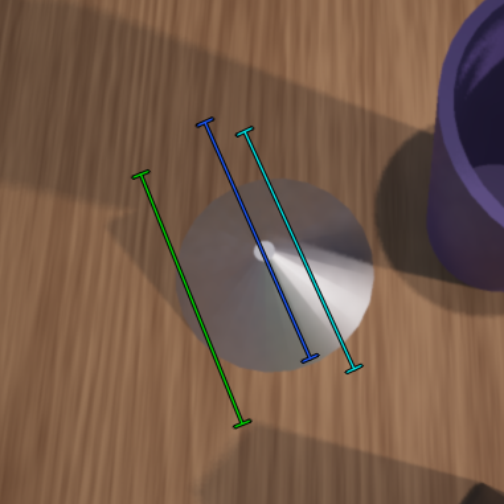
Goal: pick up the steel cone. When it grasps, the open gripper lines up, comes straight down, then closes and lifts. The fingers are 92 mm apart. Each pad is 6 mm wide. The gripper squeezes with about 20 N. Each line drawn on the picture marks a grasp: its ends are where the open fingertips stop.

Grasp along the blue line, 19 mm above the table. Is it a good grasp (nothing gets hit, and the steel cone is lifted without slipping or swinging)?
No.
